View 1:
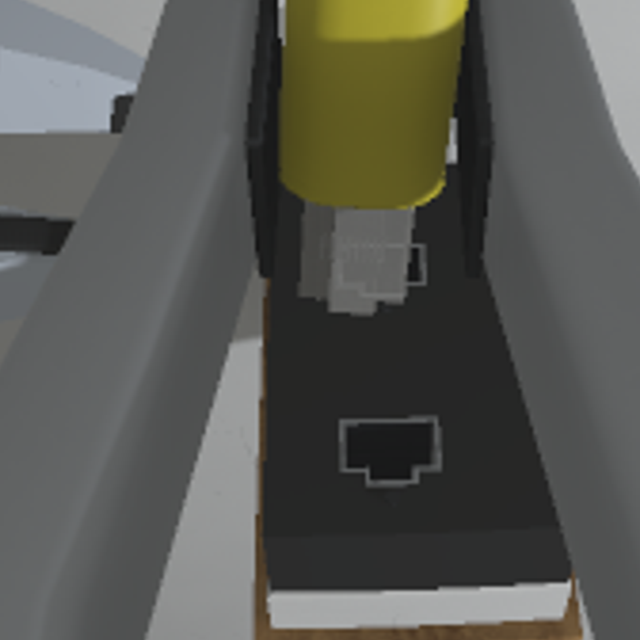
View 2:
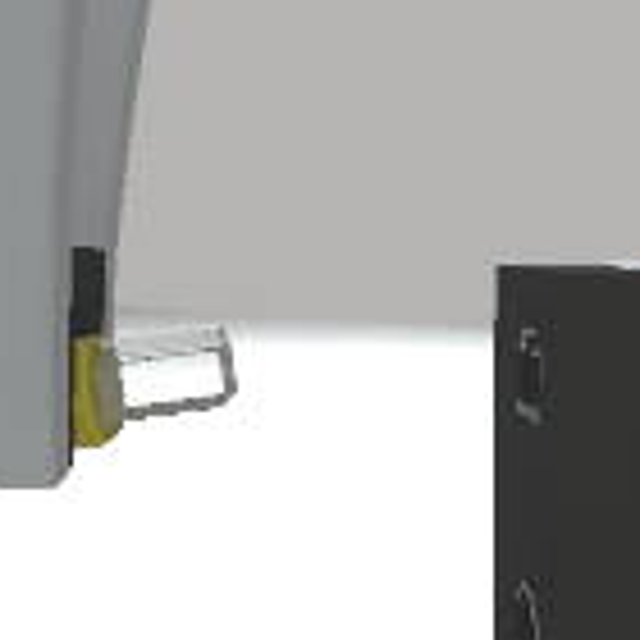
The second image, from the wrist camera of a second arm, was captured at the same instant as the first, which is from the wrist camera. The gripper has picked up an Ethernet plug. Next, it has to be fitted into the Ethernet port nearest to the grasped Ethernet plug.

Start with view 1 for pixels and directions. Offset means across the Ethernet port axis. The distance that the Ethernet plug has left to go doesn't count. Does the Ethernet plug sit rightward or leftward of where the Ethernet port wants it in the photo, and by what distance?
Leftward, 4.8 mm
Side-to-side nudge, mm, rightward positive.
4.8 mm
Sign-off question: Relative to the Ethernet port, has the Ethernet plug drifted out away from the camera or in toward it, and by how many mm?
In toward the camera, 2.3 mm
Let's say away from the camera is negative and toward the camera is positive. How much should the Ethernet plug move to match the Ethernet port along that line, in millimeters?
-2.3 mm
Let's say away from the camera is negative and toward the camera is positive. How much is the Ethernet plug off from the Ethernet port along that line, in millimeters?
+2.3 mm
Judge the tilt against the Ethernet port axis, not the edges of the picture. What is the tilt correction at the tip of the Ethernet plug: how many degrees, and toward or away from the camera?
8° away from the camera
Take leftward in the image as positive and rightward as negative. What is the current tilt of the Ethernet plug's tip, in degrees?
4°
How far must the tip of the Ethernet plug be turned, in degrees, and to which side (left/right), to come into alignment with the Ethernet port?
4 degrees, right
